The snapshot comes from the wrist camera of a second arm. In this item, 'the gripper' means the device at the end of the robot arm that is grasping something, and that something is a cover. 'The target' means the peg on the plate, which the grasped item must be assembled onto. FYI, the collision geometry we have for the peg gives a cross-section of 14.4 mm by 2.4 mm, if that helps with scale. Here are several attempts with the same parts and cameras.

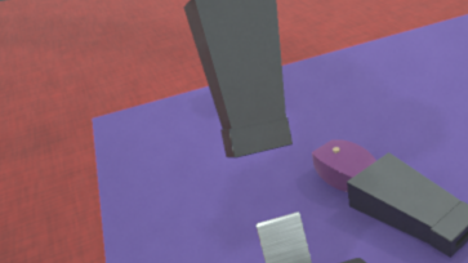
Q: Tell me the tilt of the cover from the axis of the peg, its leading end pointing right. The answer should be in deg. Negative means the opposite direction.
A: -3

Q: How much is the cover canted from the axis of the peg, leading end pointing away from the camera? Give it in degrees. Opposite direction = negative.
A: 1

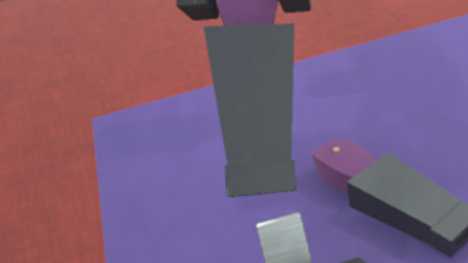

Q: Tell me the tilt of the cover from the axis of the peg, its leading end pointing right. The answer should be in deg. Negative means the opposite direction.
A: -9

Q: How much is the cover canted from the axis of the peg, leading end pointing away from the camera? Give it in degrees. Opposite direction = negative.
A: -4

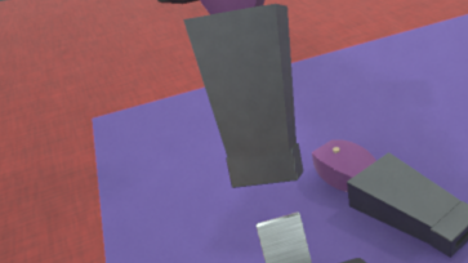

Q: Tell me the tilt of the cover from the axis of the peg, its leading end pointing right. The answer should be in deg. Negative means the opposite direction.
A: -3

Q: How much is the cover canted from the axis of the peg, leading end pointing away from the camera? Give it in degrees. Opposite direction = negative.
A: 7

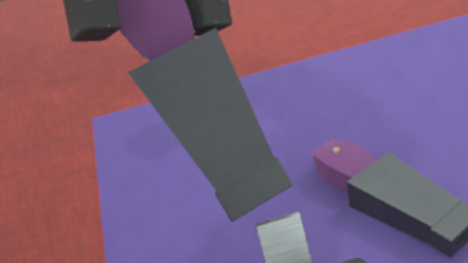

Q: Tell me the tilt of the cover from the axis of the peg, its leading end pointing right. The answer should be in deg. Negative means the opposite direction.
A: 16

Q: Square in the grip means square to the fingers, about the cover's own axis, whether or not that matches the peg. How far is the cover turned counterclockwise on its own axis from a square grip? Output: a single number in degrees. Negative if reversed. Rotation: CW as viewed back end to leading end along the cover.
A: -26

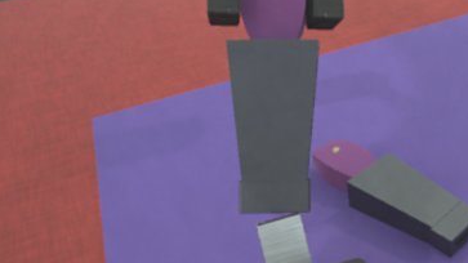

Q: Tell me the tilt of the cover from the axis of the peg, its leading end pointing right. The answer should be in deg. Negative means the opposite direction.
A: -13

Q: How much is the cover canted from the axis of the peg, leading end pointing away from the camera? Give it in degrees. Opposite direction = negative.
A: -3

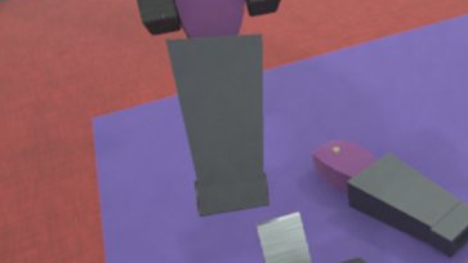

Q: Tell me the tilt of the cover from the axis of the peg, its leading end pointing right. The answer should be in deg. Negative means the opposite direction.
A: -7

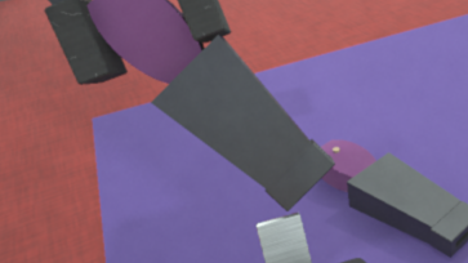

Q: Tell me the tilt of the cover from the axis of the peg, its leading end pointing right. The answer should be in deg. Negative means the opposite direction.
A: 32

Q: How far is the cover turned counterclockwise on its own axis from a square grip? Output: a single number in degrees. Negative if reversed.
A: 1

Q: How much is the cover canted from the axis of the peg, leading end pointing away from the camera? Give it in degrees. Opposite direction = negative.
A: 3
